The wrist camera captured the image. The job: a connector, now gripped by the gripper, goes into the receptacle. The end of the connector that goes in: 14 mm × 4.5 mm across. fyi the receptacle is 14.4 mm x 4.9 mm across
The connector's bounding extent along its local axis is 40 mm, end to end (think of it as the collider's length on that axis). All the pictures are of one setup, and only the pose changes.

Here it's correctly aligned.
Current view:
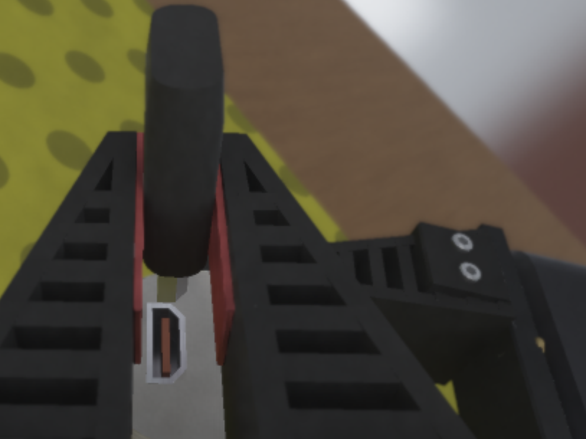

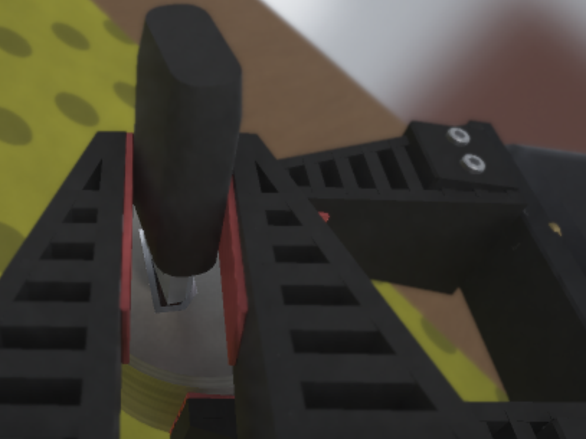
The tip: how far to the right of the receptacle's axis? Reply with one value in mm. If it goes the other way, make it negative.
0
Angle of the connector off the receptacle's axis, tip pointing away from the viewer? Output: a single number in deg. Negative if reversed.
0
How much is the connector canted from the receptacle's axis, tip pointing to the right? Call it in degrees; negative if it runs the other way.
-1
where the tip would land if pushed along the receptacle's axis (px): (168, 267)
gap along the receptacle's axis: 0 mm

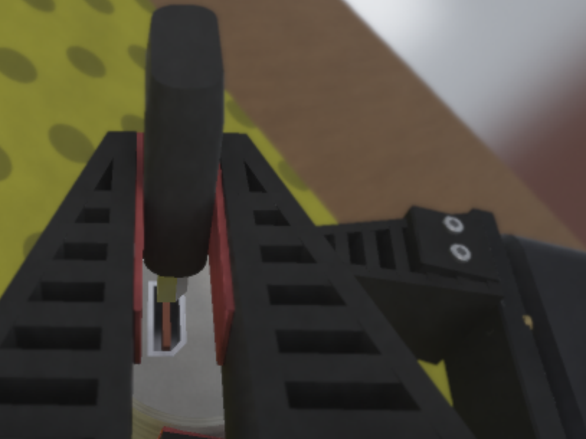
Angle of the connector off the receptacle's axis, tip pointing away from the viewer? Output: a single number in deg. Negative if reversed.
0
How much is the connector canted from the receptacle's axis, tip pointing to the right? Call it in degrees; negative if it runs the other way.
0
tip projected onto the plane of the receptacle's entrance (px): (165, 344)
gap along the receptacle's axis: 23 mm

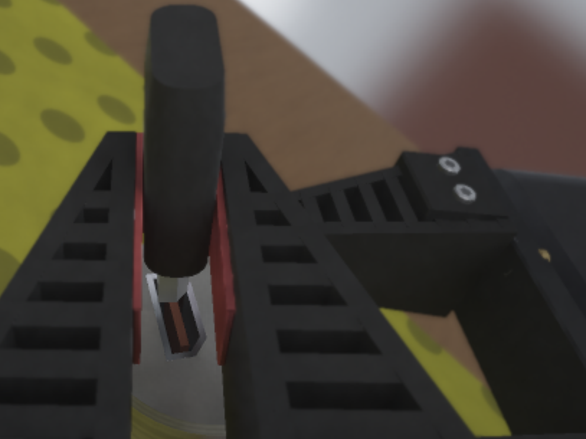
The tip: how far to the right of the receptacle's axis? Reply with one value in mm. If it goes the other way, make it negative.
-1
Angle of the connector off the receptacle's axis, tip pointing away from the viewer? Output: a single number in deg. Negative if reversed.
0
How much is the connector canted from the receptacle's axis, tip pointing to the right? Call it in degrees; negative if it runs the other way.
0
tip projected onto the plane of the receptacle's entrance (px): (169, 292)
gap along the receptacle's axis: 7 mm

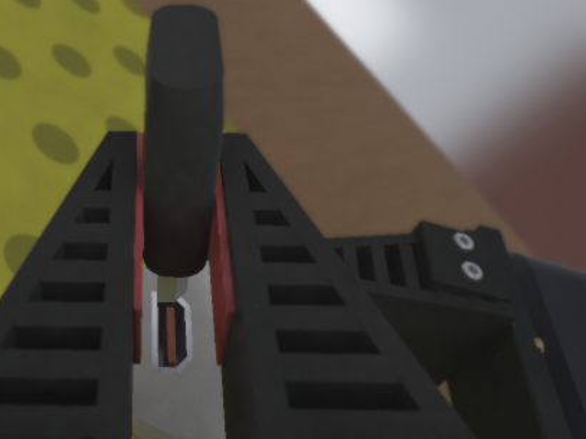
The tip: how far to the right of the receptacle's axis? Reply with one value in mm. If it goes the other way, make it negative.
-2
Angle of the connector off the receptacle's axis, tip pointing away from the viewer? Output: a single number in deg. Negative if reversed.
1
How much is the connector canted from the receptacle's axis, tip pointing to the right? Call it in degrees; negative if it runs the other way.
3
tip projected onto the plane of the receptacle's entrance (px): (161, 330)
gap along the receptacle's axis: 18 mm

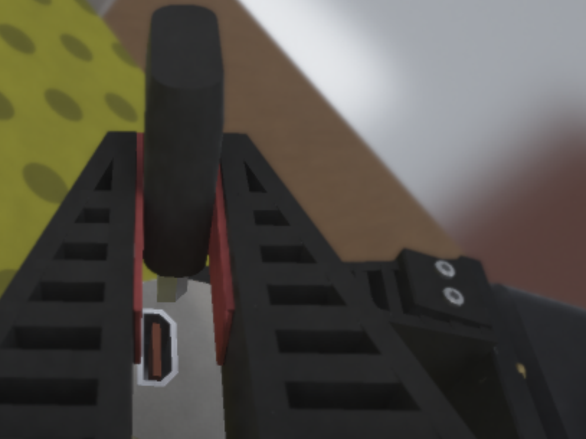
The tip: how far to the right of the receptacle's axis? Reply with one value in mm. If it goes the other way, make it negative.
0
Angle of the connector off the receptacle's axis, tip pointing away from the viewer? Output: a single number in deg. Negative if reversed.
6
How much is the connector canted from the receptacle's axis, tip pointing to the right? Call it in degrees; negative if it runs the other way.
4
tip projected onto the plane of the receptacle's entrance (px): (157, 346)
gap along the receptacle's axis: 20 mm

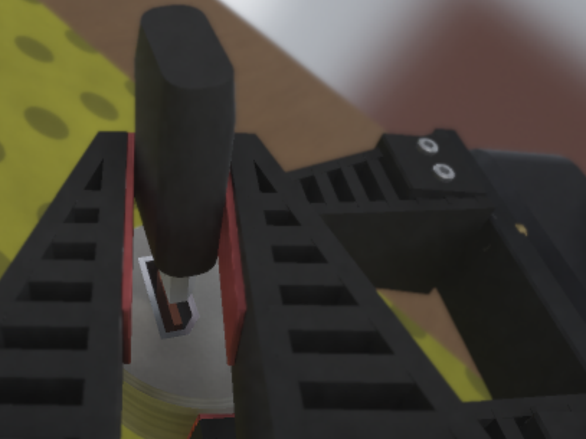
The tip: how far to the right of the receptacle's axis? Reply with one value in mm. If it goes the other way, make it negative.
0
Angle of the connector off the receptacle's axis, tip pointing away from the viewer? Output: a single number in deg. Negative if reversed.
0
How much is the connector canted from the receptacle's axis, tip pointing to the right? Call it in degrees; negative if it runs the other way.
0
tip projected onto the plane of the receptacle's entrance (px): (170, 293)
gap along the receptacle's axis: 7 mm

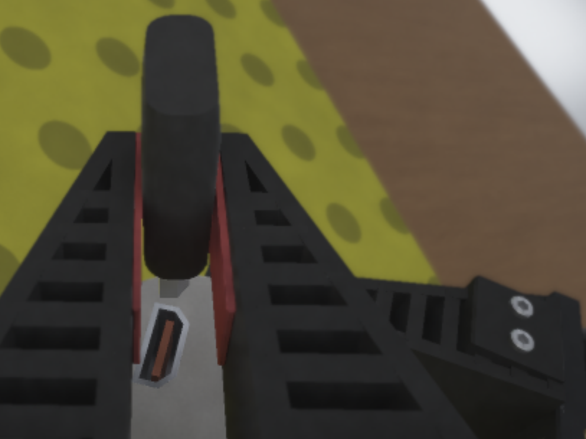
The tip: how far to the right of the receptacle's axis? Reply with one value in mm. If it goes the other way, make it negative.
1
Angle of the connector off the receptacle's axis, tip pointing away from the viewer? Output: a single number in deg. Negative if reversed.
6
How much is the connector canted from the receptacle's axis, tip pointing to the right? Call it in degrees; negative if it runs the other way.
1
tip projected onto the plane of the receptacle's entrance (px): (169, 322)
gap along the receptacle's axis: 18 mm
